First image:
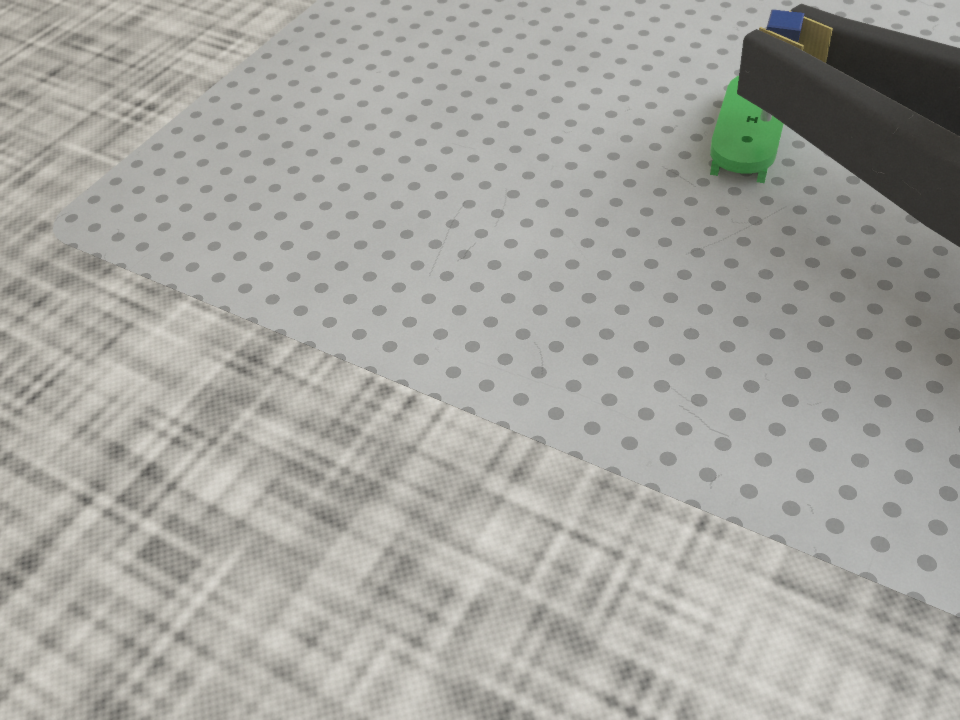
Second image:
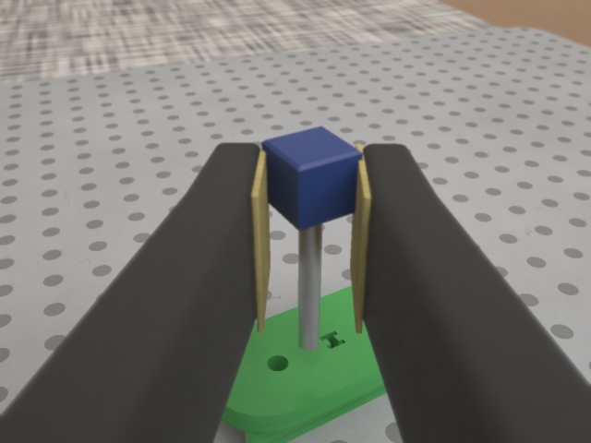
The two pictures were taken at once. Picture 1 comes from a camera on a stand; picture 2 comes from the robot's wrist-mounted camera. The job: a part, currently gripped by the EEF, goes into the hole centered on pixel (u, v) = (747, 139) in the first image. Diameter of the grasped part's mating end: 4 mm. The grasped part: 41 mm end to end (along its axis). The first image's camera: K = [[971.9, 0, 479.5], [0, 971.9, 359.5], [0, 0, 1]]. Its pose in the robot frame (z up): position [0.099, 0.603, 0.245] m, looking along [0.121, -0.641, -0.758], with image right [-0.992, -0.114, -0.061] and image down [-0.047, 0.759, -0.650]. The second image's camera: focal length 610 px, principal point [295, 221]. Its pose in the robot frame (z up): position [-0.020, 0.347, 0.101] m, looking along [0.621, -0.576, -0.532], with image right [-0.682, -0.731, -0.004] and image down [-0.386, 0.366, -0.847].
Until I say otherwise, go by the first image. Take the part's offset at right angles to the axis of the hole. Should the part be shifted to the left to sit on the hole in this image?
Yes
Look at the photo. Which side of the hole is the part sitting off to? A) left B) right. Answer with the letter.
B
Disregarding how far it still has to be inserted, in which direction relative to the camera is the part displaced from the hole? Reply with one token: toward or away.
away
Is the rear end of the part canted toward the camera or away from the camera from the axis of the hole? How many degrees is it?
0°
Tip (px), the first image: [765, 118]
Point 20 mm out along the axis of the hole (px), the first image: [755, 94]
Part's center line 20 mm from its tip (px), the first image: [775, 71]
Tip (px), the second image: [308, 343]
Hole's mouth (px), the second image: [277, 363]
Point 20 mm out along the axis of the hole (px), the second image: [275, 282]
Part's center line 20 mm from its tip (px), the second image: [309, 256]
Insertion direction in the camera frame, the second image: [0.00, 0.85, 0.53]
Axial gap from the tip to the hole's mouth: 0.8 cm
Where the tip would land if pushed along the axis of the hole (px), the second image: [308, 372]
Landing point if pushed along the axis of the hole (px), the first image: [762, 135]
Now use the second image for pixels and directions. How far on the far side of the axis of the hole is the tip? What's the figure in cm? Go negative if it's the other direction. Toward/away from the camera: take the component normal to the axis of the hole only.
-0.3
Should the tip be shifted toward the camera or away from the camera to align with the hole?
Away
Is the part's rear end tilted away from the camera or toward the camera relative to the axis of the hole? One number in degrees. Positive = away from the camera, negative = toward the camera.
0
